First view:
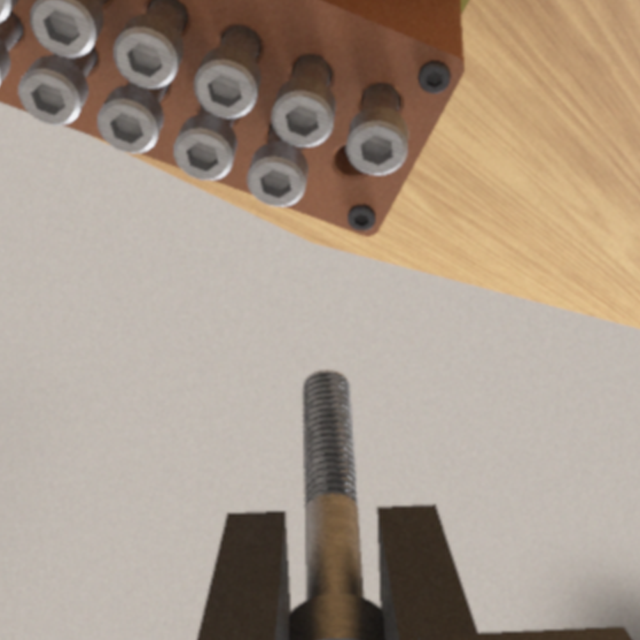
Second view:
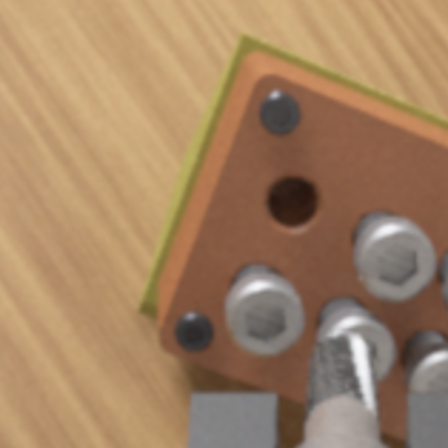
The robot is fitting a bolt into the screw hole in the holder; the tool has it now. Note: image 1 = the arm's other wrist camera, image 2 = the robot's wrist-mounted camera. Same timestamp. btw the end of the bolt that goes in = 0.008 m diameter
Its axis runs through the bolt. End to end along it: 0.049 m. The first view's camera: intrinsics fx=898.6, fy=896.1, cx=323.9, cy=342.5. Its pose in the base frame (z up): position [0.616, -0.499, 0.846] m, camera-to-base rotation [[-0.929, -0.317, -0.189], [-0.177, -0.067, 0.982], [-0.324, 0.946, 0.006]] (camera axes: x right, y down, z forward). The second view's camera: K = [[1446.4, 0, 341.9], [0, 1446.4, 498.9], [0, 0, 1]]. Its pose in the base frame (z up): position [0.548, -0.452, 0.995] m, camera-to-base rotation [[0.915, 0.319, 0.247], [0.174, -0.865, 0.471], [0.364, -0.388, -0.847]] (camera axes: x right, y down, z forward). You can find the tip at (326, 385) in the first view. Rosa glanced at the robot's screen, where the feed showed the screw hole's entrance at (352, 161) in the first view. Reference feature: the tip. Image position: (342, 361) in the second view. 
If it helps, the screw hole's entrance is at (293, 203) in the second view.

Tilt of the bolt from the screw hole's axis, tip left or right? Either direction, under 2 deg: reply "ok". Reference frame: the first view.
left
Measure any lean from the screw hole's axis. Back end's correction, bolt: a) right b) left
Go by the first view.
b
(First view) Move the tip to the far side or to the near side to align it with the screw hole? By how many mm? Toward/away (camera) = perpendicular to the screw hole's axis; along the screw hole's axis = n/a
4.5 mm to the far side
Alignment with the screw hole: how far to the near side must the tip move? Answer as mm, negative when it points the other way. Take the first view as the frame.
-4.5
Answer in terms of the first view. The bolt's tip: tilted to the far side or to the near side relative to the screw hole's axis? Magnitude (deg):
0.5 deg to the far side
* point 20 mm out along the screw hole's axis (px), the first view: (346, 212)
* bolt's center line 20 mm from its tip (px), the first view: (330, 482)
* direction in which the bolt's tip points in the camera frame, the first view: [-0.03, -0.69, 0.73]
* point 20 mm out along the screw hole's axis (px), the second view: (304, 228)
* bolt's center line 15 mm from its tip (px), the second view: (342, 401)
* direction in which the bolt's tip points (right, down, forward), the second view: [0.00, -0.38, 0.92]
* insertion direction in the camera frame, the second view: [-0.11, -0.38, 0.92]
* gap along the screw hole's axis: 75.7 mm
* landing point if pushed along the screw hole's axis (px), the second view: (291, 229)
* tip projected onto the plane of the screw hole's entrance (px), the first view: (354, 144)
